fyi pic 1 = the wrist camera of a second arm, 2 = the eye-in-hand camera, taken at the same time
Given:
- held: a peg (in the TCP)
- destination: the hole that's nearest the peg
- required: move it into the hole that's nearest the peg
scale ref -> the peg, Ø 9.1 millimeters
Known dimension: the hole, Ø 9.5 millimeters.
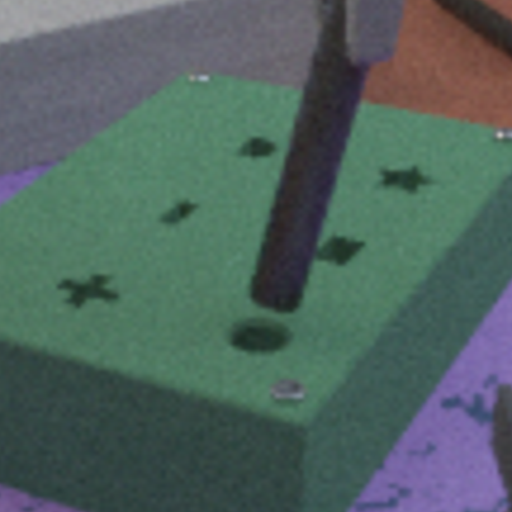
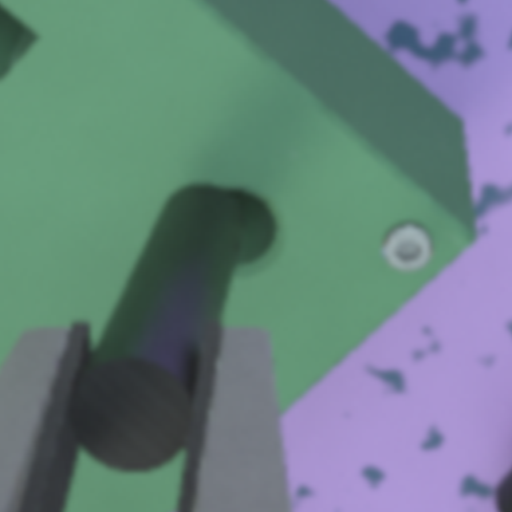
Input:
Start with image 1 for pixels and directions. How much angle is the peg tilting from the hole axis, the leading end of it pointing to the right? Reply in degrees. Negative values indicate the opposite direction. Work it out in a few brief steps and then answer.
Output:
Leading end at [274, 299]
30 mm back along its center line: [321, 131]
If it were straight, that would be at [279, 131]
The difference has a component of 41.8 px to the right
At about 6.41 px/mm, that's 41.8 / 6.41 = 6.5 mm
Its tail end leans asin(6.5 / 30) = 13° that way, so its leading end points to the left
So: -13
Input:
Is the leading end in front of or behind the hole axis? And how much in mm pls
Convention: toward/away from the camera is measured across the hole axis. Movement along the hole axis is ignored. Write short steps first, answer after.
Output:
Image 1: leading end at [274, 299], hole at [259, 335]
Image 2: leading end at [202, 224], hole at [233, 232]
Let g be the gap along the axis, d the offset away from image 1's camera, and s the offset to the right in image 1
s ≈ 2.3 mm
In image 1 it looks 6.0 mm out along the axis: 0.86 g + 0.52 d = 6.0
In image 2 it looks -3.3 mm across the axis (right is positive): -0.99 d + 0.17 s = -3.3
Solving: g = 4.7 mm, d = 3.7 mm
So: 3.7 mm behind
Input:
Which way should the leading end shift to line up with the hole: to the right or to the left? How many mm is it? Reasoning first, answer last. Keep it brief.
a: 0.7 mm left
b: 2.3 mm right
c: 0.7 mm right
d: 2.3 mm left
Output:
Leading end at [274, 299], hole at [259, 335]
Gap along the axis ≈ 4.8 mm
Pushed straight in, it lands at [273, 324]
Its miss has a component of 13.8 px to the right
Scale that way ≈ 5.97 px/mm
Offset = 13.8 / 5.97 = 2.3 mm
So: d
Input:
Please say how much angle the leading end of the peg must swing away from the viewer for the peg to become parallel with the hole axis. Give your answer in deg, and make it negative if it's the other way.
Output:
5
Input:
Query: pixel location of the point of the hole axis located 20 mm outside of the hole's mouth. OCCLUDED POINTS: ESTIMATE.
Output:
[262, 227]
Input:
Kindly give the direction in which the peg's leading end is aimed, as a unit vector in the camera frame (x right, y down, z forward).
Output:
[-0.21, 0.84, 0.50]
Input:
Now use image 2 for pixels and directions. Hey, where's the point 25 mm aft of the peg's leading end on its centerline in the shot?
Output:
[176, 293]
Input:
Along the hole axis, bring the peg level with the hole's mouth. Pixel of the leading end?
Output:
[205, 203]
